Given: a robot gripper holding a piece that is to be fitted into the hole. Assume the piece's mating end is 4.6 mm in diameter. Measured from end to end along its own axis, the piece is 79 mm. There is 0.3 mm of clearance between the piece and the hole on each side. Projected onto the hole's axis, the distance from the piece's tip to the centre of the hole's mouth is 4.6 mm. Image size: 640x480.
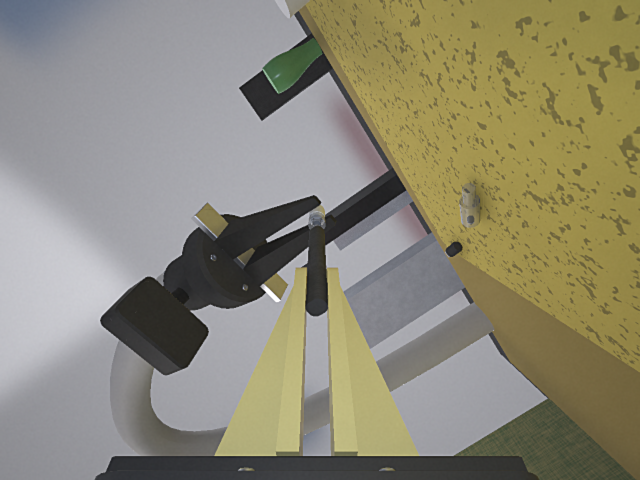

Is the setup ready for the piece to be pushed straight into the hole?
Yes. It's lined up and straight, so slide it straight in.
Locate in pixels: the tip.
[316, 227]
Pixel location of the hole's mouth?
[316, 224]
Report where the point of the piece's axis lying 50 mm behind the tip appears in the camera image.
[316, 270]
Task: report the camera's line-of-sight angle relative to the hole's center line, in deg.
24 degrees
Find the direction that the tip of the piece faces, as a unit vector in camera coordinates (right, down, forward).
[0.00, -0.45, 0.89]
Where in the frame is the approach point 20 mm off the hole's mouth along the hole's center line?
[316, 238]
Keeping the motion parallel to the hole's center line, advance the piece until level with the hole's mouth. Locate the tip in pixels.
[316, 224]
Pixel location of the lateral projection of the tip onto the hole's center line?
[316, 227]
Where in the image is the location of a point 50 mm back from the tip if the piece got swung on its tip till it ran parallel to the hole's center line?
[316, 270]
